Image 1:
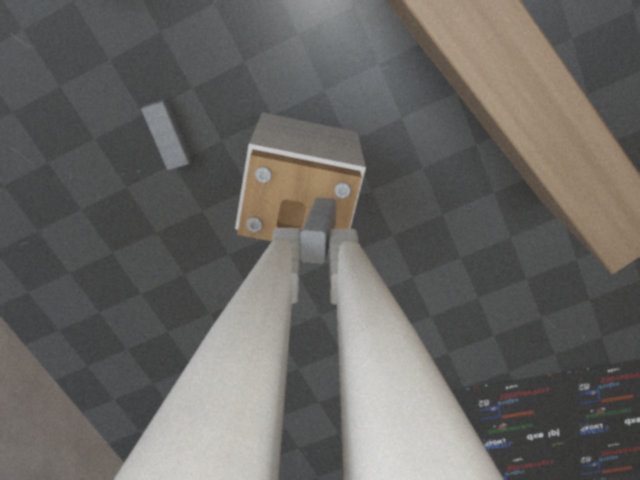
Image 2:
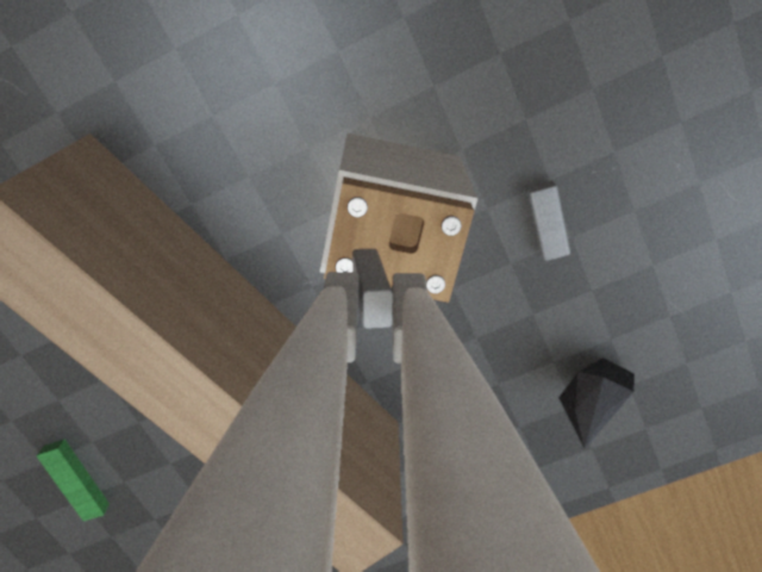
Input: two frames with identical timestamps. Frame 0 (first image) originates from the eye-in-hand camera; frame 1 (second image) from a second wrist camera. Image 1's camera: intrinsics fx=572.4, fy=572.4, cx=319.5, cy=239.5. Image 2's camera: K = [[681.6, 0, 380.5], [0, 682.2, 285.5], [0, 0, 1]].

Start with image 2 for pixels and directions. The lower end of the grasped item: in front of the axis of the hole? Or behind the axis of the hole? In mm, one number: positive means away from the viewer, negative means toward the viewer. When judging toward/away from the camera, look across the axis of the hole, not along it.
5.4
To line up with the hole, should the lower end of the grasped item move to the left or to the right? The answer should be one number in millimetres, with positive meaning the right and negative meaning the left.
12.0
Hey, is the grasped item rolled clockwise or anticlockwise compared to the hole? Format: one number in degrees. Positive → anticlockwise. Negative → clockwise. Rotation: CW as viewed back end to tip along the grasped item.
11
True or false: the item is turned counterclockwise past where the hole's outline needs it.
True
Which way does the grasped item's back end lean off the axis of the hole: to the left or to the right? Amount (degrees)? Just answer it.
Right, 8 deg
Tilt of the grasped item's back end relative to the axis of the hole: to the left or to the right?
Right
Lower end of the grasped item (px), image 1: [325, 212]
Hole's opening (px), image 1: [290, 216]
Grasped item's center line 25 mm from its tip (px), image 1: [314, 244]
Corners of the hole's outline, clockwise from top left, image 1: [281, 198], [306, 203], [300, 233], [275, 228]
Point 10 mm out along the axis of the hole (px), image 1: [289, 227]
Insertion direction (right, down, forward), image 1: [0.00, -0.42, 0.91]
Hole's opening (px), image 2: [406, 233]
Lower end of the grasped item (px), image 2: [364, 265]
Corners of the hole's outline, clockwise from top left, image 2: [395, 211], [425, 218], [416, 255], [387, 249]
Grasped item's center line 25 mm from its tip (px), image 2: [376, 305]
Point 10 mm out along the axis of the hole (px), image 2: [407, 246]
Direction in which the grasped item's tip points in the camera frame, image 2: [-0.14, -0.42, 0.90]
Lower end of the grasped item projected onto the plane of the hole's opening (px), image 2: [365, 251]
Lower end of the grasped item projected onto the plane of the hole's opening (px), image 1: [324, 201]
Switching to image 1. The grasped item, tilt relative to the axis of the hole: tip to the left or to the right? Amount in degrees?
Right, 8 deg
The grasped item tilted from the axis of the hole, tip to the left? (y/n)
No
